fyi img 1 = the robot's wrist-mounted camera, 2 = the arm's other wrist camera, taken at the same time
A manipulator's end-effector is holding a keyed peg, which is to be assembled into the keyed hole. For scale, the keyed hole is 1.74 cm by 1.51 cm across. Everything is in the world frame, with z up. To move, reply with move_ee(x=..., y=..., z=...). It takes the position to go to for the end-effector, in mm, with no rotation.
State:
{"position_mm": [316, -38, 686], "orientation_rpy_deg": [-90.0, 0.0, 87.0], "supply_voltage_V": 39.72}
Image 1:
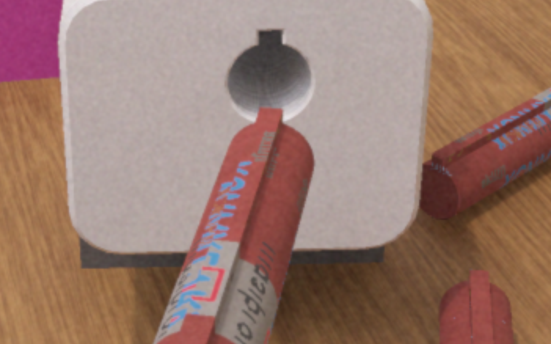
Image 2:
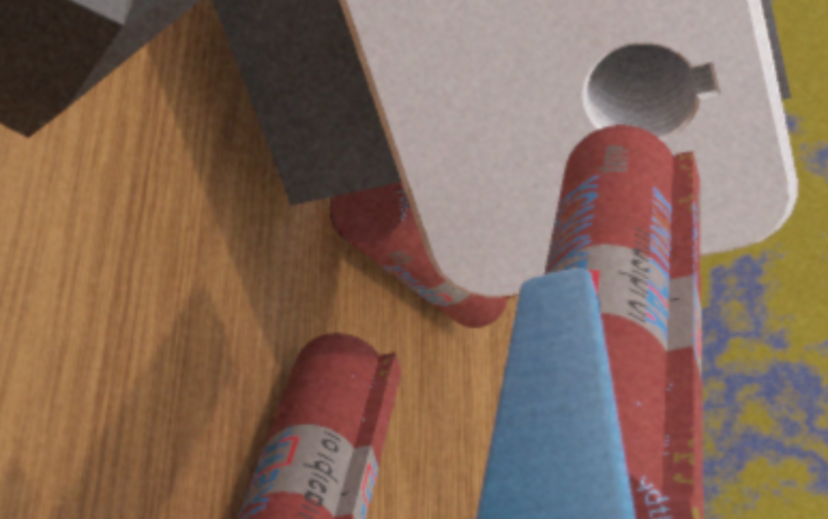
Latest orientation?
[-90.0, 0.0, 87.0]
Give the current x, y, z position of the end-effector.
[316, -38, 686]
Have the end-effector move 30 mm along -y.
move_ee(x=316, y=-68, z=686)
